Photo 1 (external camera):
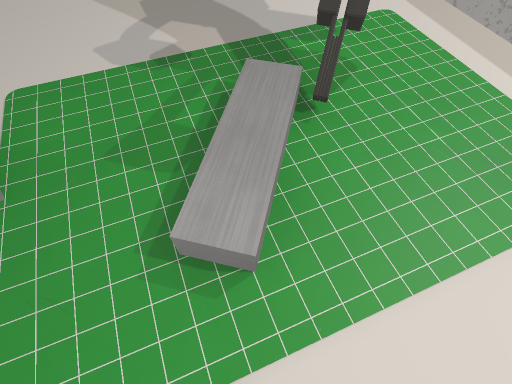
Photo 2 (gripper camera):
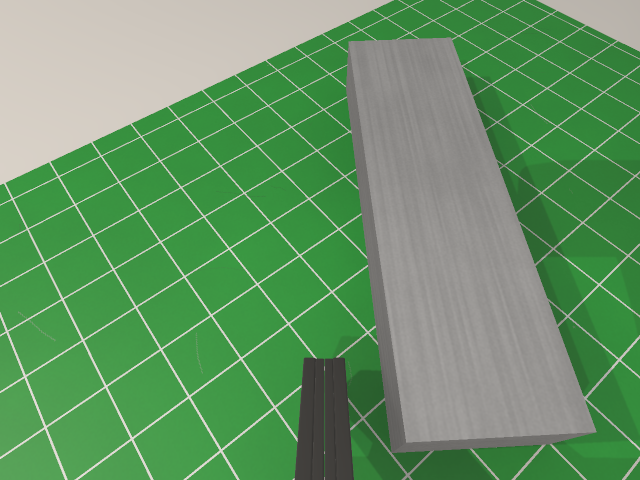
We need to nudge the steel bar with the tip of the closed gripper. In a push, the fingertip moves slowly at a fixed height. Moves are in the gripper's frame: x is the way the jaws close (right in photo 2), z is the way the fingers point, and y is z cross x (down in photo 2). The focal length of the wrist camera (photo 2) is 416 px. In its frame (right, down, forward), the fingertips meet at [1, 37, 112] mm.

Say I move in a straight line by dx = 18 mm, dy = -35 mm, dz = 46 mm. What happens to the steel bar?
It slides along with almost no turn.
